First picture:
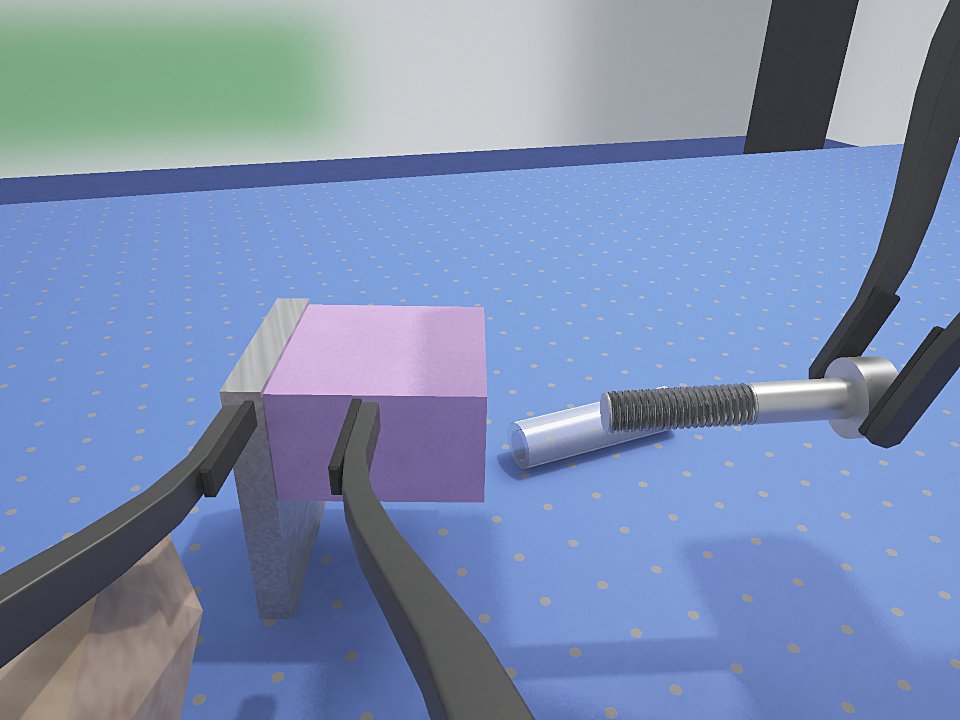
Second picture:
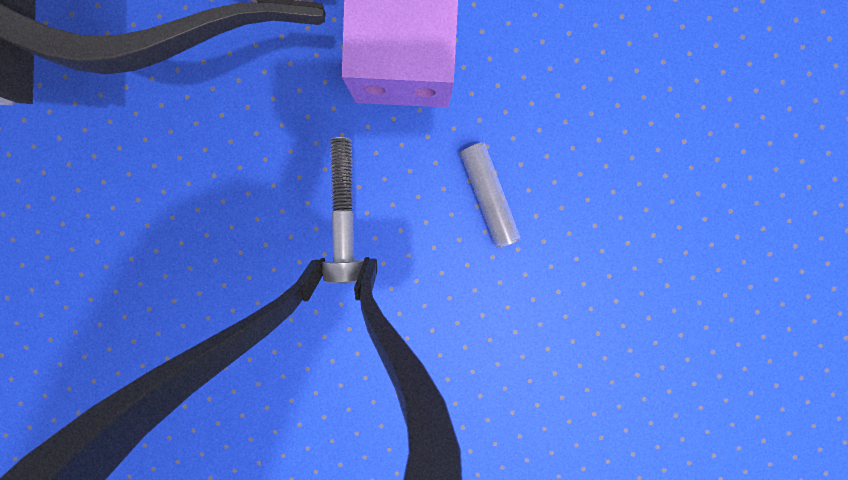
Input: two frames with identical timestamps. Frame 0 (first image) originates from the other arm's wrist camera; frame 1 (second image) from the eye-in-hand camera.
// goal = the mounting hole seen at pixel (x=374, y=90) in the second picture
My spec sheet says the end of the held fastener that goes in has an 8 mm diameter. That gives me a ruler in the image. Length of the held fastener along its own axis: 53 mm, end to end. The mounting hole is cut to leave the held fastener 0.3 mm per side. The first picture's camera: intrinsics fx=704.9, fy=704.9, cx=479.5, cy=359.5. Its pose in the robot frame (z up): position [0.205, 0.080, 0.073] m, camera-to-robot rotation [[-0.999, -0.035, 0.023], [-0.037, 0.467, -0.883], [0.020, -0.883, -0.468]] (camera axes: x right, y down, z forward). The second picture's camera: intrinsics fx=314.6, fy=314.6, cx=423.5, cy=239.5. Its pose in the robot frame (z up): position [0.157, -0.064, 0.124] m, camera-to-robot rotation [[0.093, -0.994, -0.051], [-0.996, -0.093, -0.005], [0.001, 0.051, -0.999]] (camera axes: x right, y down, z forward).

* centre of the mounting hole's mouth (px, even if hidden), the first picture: (485, 412)
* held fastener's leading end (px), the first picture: (604, 412)
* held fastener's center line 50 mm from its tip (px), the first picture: (868, 396)
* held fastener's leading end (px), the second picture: (341, 139)
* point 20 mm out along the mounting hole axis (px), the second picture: (372, 141)
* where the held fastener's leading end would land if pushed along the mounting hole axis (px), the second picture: (342, 80)
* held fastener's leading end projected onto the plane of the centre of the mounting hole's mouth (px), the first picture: (486, 411)

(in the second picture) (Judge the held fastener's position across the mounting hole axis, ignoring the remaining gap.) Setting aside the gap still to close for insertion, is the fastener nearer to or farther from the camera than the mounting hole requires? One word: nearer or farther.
nearer

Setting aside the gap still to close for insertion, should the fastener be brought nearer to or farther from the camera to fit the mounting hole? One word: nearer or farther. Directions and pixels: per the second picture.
farther

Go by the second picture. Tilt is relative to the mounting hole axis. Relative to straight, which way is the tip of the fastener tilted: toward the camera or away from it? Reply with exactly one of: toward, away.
away

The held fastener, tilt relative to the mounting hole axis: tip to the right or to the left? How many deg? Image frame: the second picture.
left, 3°

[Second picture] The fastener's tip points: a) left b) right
a

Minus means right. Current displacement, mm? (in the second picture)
12 mm

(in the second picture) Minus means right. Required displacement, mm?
-12 mm
